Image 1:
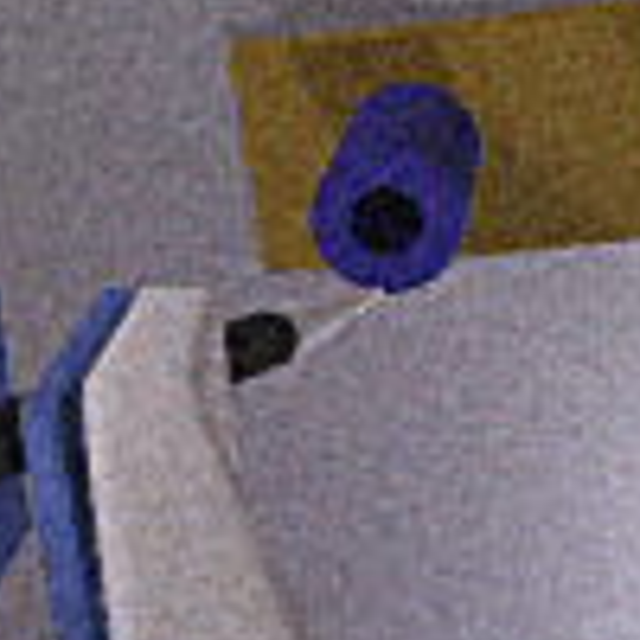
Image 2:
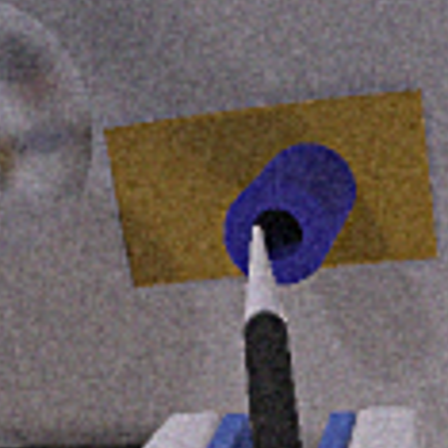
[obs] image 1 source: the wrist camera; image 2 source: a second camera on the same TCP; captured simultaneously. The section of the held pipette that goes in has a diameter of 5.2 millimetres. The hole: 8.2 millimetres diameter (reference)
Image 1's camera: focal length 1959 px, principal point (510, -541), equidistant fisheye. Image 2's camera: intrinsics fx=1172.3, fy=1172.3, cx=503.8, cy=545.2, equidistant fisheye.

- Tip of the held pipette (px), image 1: (379, 293)
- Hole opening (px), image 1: (385, 222)
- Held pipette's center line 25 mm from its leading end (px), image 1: (281, 333)
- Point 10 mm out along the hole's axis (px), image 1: (374, 253)
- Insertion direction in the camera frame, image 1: [0.05, 0.06, 1.00]
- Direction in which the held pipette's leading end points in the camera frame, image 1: [0.29, 0.25, 0.93]
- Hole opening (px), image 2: (276, 234)
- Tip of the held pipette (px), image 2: (256, 228)
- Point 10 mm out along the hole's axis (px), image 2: (262, 254)
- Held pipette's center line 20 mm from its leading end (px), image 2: (262, 299)
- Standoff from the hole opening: 10.9 mm
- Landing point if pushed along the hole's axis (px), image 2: (272, 209)
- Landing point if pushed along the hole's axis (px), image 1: (391, 257)

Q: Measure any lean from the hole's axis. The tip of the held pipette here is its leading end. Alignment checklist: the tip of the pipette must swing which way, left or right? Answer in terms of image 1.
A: left

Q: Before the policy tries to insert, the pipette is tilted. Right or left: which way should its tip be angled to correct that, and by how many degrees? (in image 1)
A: Left, 17 degrees

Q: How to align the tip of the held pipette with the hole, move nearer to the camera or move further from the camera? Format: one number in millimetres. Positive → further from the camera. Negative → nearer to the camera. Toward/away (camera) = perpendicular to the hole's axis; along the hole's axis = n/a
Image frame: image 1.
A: -3.7

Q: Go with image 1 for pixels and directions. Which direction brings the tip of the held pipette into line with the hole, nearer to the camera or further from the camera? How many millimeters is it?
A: 3.7 mm nearer

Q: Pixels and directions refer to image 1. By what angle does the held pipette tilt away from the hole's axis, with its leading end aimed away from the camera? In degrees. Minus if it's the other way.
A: 7

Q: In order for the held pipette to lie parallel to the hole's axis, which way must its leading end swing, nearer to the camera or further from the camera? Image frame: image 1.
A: Nearer

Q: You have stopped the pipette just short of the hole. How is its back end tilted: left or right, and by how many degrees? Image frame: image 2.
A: Right, 13°

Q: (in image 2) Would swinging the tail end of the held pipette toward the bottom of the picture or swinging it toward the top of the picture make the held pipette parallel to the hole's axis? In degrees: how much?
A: 12 degrees up

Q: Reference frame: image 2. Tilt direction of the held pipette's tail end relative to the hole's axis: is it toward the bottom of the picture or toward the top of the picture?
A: Down
